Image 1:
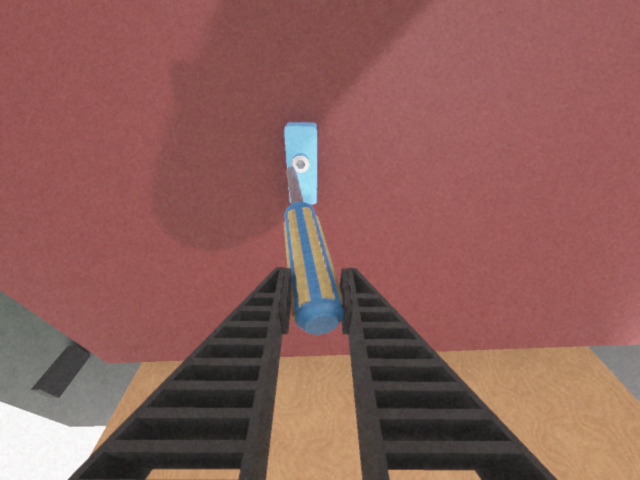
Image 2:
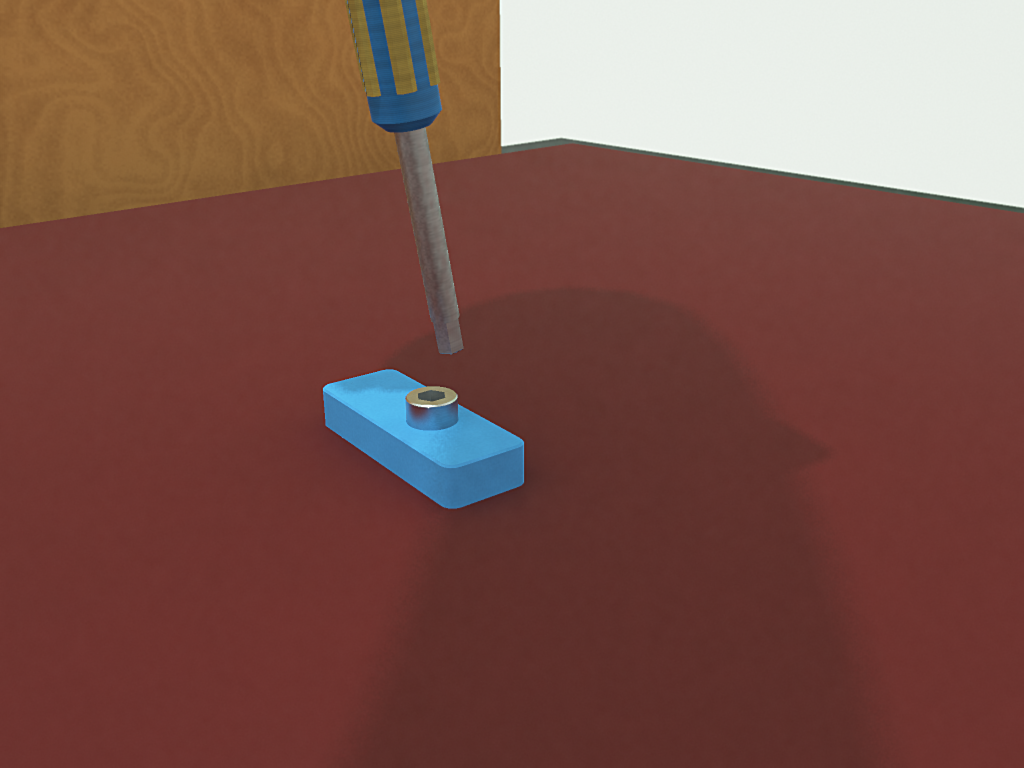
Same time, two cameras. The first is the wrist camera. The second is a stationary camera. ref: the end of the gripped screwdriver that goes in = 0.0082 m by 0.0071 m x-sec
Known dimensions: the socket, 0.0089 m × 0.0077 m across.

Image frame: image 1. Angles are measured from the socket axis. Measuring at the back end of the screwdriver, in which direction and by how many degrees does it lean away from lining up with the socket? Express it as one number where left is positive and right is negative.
-9.4°
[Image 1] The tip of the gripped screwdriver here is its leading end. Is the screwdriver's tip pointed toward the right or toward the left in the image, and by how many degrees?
Toward the left, 9.4°
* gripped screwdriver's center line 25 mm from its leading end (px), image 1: [293, 183]
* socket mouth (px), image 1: [300, 164]
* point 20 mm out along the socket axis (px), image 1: [299, 174]
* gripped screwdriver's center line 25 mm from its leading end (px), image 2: [435, 268]
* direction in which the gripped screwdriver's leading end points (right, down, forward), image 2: [0.14, 0.88, 0.46]
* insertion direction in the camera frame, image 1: [0.00, -0.62, 0.78]
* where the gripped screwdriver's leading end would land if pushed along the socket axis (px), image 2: [452, 390]
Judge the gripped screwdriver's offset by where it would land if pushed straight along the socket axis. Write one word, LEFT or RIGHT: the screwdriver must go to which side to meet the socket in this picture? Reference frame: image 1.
RIGHT
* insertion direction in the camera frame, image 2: [0.00, 0.93, 0.37]
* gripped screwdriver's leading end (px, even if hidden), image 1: [291, 170]
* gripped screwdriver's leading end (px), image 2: [451, 349]
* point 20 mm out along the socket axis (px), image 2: [428, 329]
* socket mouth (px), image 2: [431, 395]
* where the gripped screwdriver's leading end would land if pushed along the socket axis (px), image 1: [292, 164]
